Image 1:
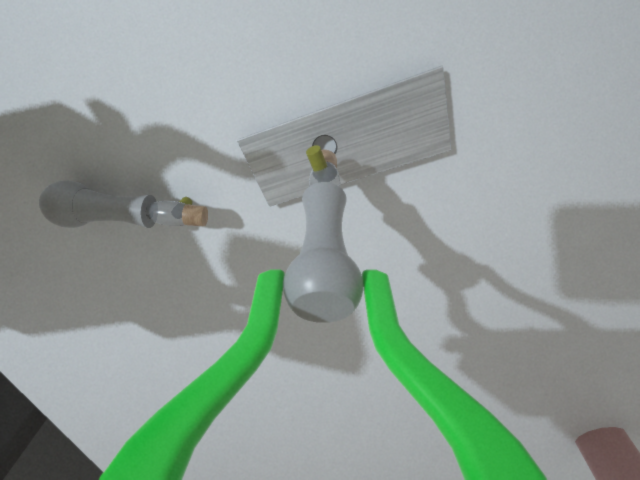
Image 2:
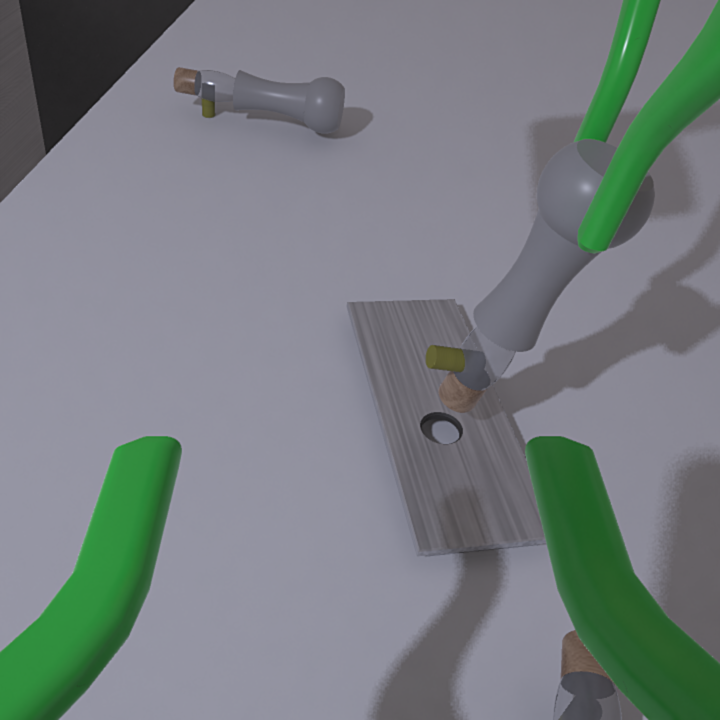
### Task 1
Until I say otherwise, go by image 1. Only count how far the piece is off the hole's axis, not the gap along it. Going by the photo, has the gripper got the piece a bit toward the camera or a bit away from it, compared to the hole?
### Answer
A bit away from the camera, 1.4 mm.
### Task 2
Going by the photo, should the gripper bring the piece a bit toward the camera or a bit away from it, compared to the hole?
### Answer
A bit toward the camera, 1.4 mm.
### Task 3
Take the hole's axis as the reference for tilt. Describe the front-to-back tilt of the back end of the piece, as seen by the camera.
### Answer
Leaning away from the camera
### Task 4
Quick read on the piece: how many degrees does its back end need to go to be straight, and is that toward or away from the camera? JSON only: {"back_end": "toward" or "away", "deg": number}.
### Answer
{"back_end": "toward", "deg": 13.6}
